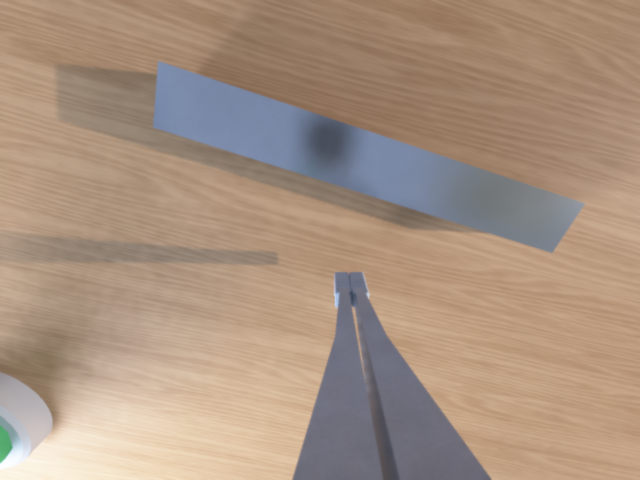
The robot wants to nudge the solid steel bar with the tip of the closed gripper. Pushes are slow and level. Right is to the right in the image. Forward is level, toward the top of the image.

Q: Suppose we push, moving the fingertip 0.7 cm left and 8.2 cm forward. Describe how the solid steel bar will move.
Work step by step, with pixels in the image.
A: The push goes from [348, 278] to [340, 112].
In the image, it goes mostly up.
The center of mass is at [369, 164].
The push's line passes left of the center of mass.
Pushing up, left of the center of mass, turns it clockwise.
Answer: It slides, and turns clockwise by about 15° (seen from above).
